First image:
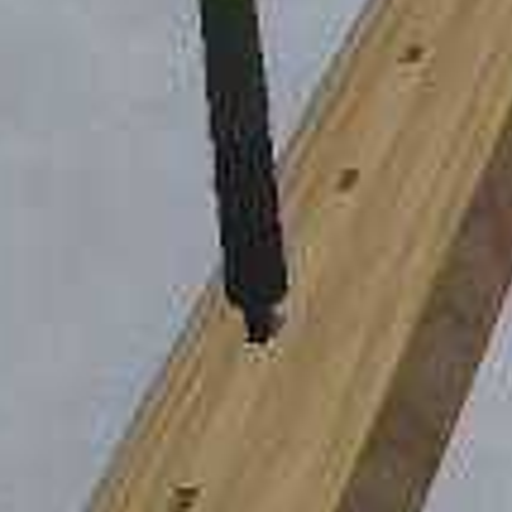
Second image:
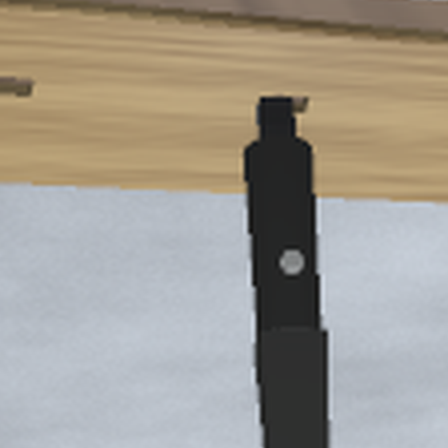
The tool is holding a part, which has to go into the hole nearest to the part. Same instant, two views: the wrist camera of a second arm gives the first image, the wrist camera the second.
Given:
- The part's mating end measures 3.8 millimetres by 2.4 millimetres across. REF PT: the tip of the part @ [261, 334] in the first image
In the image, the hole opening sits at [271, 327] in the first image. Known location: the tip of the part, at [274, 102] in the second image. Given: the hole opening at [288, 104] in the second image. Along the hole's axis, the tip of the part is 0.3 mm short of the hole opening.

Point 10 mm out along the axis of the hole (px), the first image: [252, 253]
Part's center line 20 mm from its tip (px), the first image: [245, 179]
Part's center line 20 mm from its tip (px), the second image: [285, 276]
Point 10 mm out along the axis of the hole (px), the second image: [296, 179]
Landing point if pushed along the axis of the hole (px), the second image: [274, 100]
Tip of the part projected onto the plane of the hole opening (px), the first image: [261, 336]
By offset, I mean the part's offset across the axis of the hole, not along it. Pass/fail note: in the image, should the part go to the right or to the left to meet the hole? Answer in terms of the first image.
To the right
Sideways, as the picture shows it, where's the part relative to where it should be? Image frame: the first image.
Too far left
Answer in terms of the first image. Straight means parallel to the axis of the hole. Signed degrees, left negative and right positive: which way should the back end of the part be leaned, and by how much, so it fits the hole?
-7°
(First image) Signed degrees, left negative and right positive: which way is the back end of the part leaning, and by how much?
+7°
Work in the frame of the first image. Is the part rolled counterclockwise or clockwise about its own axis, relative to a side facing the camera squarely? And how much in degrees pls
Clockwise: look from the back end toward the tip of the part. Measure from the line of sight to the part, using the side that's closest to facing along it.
Hard to tell from this view: probably between 59° clockwise and 2° clockwise. I'd look again from closer, or from another side.
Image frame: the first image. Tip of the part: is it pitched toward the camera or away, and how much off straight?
Away, 4°
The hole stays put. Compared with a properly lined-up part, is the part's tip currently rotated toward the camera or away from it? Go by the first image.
The tip is rotated 4° away from the camera.
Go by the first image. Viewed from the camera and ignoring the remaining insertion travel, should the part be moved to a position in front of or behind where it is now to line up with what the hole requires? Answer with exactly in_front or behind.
behind
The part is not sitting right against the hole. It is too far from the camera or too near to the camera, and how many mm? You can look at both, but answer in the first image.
Too near to the camera, by 1.2 mm.
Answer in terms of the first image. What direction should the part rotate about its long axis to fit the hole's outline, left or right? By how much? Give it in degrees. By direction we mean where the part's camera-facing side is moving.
Unclear from this view: probably between 6° left and 28° right. I'd look again from closer, or from another side.
